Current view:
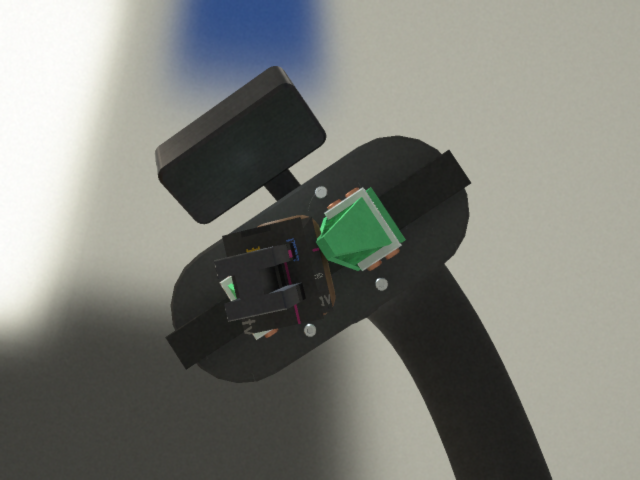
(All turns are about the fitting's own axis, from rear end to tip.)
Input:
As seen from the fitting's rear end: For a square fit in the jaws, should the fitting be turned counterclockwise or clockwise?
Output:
clockwise

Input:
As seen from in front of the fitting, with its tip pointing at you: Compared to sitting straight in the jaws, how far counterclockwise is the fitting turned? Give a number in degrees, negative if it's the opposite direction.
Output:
-20

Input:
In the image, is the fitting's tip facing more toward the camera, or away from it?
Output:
toward

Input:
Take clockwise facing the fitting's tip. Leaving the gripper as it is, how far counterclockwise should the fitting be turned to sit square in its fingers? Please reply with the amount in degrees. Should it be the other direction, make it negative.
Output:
20
